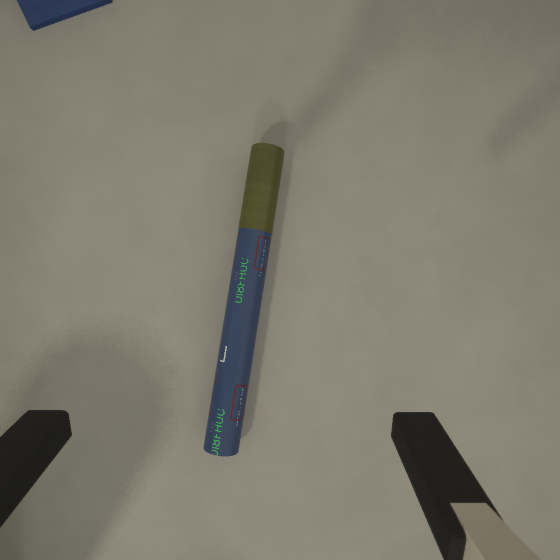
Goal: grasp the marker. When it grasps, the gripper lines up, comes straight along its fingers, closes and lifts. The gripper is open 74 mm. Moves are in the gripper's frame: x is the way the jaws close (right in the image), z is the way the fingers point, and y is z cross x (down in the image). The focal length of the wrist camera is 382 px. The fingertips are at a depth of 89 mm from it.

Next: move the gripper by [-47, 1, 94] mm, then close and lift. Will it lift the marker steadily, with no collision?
No

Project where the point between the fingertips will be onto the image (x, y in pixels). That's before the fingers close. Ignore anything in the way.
[153, 296]

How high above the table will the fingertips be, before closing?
6 mm

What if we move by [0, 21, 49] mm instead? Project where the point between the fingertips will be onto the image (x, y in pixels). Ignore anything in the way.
[248, 388]

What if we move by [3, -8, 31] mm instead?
[251, 336]
